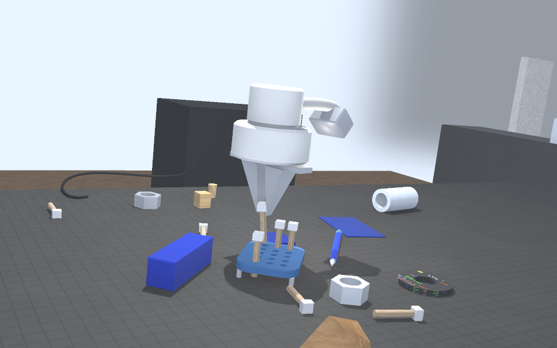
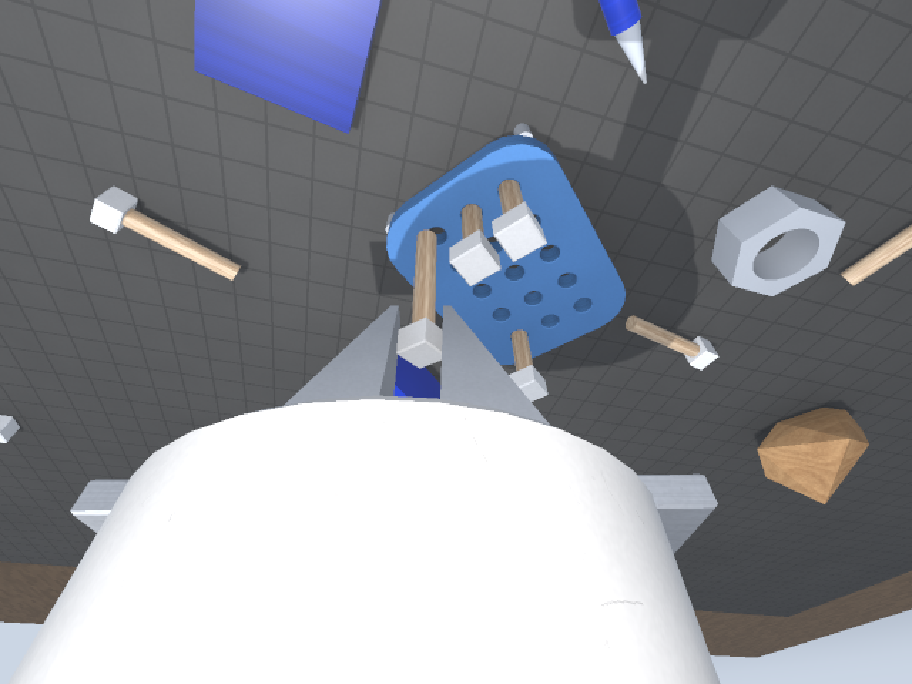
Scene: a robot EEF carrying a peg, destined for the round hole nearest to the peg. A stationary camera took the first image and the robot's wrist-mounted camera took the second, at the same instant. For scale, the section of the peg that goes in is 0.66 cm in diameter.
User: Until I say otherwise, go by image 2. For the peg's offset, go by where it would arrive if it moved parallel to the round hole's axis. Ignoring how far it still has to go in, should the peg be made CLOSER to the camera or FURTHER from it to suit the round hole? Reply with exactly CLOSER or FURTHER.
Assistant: FURTHER

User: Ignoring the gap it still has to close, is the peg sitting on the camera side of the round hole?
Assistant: Yes

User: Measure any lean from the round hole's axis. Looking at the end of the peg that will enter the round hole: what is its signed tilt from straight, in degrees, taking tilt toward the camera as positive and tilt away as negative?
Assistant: 11.8°

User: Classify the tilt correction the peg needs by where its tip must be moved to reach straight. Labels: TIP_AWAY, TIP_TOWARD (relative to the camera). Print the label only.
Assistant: TIP_AWAY

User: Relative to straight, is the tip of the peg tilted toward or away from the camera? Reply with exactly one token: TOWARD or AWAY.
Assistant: TOWARD

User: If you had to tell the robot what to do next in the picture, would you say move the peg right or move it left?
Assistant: I'd say move it right.
